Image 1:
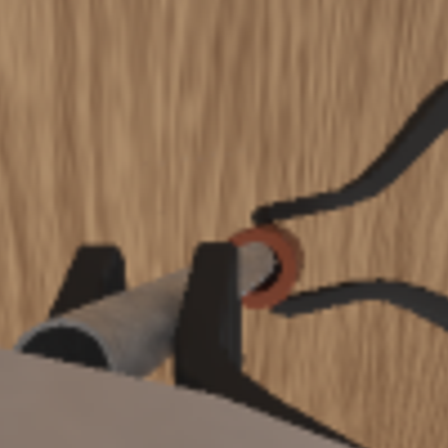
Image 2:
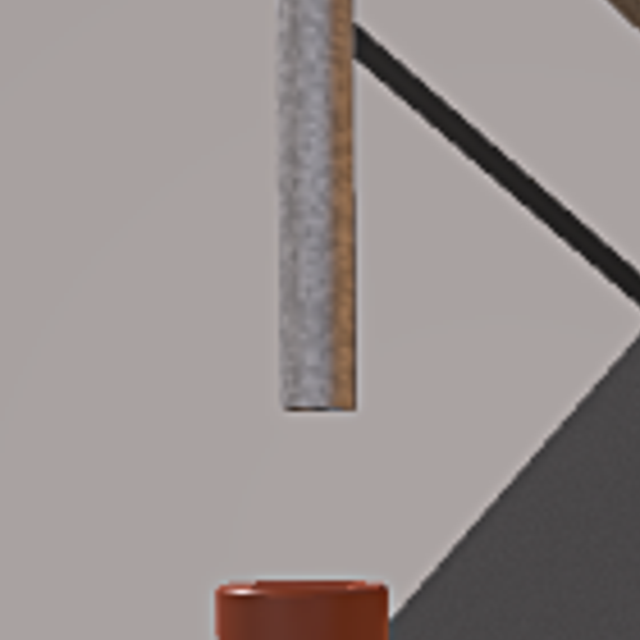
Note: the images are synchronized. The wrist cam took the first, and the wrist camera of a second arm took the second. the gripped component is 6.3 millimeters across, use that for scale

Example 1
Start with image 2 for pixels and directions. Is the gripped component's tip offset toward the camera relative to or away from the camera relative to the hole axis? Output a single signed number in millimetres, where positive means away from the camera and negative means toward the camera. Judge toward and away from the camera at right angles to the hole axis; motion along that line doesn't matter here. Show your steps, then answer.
Tip at (318, 409), hole at (302, 585)
Gap along the axis ≈ 14.6 mm
Pushed straight in, it lands at (319, 585)
Its miss has a component of 1.0 px toward the camera
Scale that way ≈ 0.72 px/mm
Offset = 1.0 / 0.72 = 1.4 mm
Answer: -1.4
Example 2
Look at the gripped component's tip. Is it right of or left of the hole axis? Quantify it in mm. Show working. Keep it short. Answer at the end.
Tip at (318, 409), hole at (302, 585)
Gap along the axis ≈ 14.6 mm
Pushed straight in, it lands at (319, 585)
Its miss has a component of 17.2 px right
Scale that way ≈ 12.09 px/mm
Offset = 17.2 / 12.09 = 1.4 mm
Answer: 1.4 mm right
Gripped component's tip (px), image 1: (255, 261)
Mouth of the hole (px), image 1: (256, 268)
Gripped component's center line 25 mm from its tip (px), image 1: (243, 268)
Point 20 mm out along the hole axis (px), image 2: (300, 344)
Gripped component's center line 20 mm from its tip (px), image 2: (316, 162)
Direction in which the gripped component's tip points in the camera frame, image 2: [0.00, 1.00, 0.07]
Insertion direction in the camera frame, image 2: [0.00, 1.00, 0.07]
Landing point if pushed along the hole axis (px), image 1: (261, 257)
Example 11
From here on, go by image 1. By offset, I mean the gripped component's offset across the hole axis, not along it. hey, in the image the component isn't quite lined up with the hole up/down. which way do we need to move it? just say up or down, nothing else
down
